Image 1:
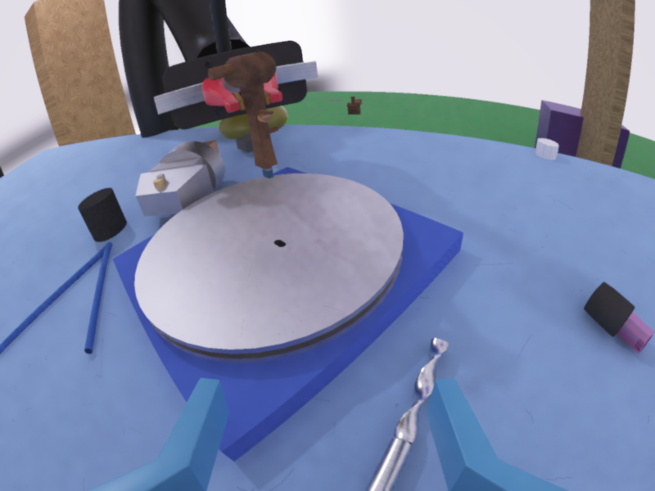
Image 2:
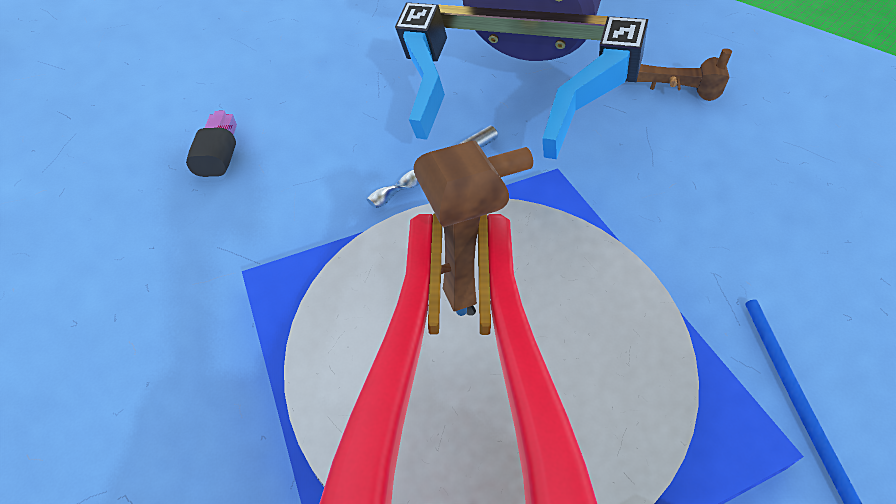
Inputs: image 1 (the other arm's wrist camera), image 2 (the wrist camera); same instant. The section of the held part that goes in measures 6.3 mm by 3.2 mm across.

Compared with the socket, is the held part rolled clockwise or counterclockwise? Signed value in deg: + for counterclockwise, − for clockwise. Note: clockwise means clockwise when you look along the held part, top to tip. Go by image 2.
-2

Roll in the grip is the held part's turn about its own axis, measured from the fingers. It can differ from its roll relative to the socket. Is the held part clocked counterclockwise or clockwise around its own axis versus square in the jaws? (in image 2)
Counterclockwise

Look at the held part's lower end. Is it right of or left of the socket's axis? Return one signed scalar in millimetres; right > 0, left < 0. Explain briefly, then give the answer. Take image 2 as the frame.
Tip at [459, 307], socket at [468, 307]
Gap along the axis ≈ 25.6 mm
Pushed straight in, it lands at [459, 351]
Its miss has a component of 8.7 px left
Scale that way ≈ 3.0 px/mm
Offset = 8.7 / 3.0 = 2.9 mm
So: -2.9

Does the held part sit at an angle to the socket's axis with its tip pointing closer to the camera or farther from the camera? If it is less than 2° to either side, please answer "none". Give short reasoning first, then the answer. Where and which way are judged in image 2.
If it were straight, the held part would be seen about 34° from end-on
It's seen about 34° from end-on
Its top leans 34 - 34 = 0°
So: none

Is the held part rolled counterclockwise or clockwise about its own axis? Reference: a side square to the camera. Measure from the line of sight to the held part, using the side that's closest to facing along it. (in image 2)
Counterclockwise

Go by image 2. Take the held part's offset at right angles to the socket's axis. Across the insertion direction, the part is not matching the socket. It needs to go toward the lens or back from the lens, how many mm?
Back from the lens, 17.2 mm.
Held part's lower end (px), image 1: [268, 176]
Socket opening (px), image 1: [279, 243]
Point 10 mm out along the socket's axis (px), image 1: [275, 224]
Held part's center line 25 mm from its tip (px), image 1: [258, 123]
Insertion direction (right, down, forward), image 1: [0.10, 0.79, 0.60]
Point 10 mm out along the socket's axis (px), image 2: [469, 290]
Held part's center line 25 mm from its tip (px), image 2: [459, 252]
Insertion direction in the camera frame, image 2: [0.01, 0.64, 0.77]
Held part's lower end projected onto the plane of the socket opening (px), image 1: [278, 222]

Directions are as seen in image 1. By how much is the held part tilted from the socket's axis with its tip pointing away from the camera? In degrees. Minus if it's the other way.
0
